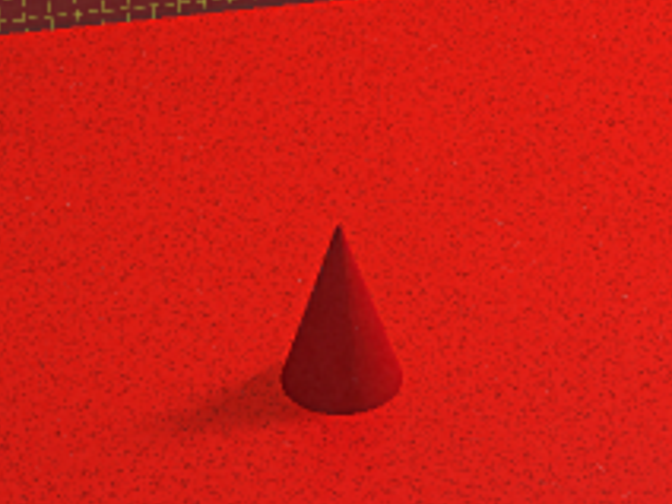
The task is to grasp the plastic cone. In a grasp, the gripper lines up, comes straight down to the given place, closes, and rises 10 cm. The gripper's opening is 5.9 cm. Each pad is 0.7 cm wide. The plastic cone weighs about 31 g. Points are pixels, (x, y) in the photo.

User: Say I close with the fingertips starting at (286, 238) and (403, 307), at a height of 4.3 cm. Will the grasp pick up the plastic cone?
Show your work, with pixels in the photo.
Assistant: Way in: clear.
The fingers overlap it by 2.2 cm from their tips.
Width at the pads: 1.5 cm
Once gripped, the pads press on it about 20° from head-on.
Weight: about 31 g
Center of mass: (341, 339), 0.3 cm horizontally from the middle of where it's gripped
The pads can hold that.
Answer: Yes.
